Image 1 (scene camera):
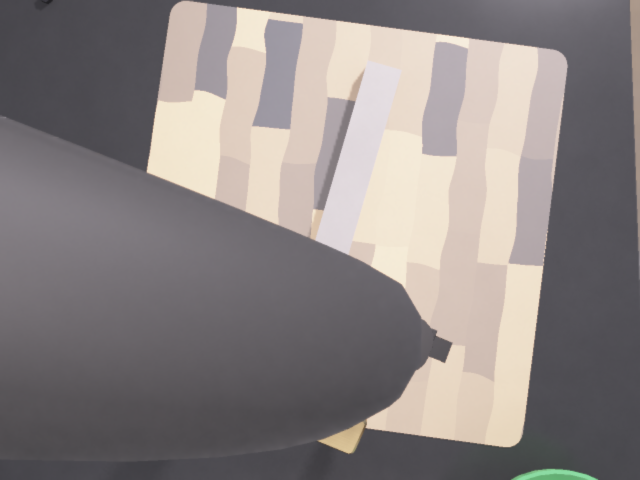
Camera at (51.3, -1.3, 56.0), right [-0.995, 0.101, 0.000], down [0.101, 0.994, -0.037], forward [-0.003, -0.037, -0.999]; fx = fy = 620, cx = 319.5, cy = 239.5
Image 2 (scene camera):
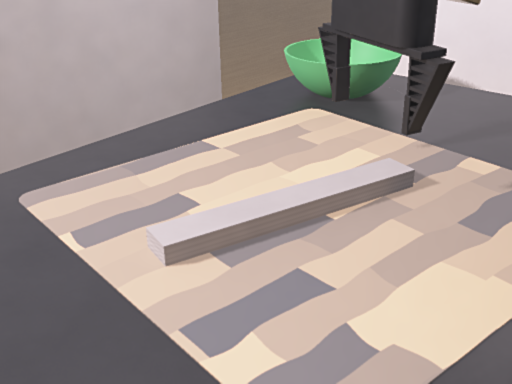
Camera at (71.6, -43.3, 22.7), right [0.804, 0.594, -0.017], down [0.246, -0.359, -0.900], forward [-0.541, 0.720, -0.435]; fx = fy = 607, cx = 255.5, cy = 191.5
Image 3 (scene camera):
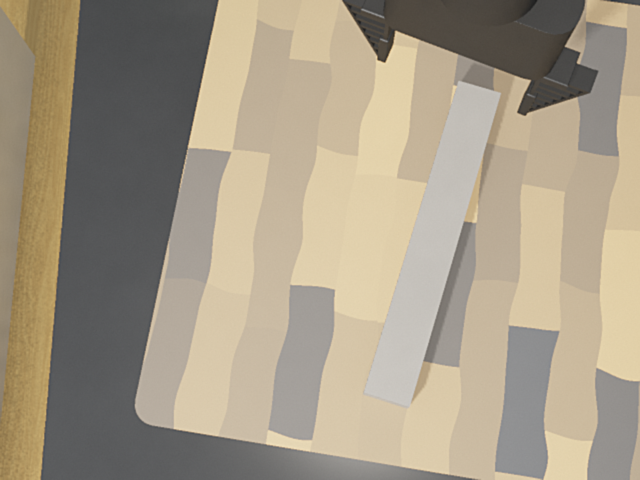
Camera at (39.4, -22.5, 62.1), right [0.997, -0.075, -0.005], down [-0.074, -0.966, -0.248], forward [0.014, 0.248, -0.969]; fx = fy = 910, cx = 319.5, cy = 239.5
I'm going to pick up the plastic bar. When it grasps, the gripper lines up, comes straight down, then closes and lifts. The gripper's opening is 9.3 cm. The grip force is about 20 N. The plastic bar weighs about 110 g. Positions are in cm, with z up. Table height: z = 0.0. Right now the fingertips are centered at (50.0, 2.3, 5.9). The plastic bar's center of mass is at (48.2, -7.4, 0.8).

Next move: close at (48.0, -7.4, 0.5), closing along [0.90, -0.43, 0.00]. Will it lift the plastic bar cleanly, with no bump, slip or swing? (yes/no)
yes
